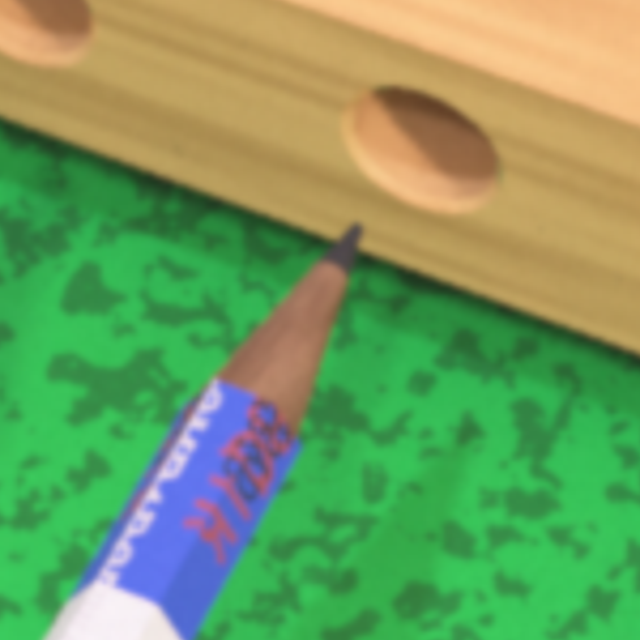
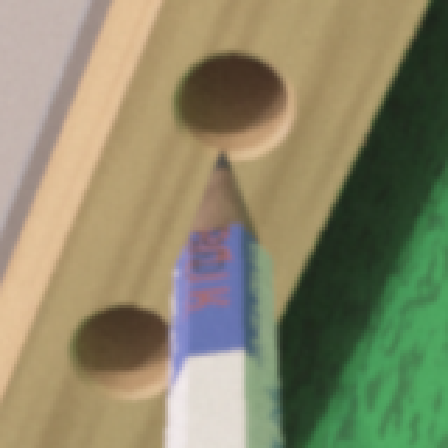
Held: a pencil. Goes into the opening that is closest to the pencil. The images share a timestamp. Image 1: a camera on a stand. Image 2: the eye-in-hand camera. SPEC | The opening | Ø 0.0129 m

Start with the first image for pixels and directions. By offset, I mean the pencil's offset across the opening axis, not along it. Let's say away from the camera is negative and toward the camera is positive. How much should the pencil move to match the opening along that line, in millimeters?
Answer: -1 mm

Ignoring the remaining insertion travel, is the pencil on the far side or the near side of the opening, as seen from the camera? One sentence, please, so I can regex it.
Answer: It is on the near side.

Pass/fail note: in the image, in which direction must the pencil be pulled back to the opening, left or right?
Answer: Right

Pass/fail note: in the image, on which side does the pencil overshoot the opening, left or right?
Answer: Left

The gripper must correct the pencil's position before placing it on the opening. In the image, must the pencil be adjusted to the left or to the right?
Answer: To the right
